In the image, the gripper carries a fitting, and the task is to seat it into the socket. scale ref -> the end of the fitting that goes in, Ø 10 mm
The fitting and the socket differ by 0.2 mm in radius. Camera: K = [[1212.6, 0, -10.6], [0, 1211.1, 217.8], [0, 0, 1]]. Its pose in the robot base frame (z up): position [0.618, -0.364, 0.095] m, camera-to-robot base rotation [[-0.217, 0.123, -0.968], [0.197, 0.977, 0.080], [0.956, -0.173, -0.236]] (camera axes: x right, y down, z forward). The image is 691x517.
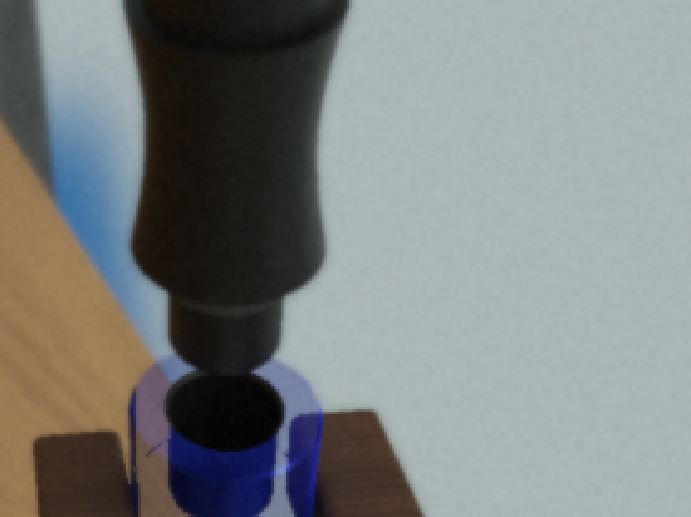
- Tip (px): (223, 337)
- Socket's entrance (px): (224, 407)
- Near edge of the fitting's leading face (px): (222, 375)
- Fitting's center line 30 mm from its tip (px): (233, 38)
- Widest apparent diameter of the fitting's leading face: 109 px
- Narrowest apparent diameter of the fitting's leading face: 73 px
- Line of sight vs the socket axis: 45°
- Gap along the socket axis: 10.5 mm
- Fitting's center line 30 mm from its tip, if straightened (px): (237, 33)
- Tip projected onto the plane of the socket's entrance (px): (220, 421)
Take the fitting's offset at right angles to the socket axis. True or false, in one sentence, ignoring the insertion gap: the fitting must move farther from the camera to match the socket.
True, it must move farther from the camera.
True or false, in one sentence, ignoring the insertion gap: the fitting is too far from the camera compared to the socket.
False, it is not too far from the camera.
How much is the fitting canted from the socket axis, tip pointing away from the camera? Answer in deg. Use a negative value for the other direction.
1
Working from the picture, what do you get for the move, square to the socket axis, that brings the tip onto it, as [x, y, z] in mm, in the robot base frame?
[-1.6, -0.8, 0.5]
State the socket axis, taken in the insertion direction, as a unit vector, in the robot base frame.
[-0.49, 0.85, -0.20]
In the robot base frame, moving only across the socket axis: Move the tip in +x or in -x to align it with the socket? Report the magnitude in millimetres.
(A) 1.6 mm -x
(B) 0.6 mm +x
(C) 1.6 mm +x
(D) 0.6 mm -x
A
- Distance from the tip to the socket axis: 1.8 mm
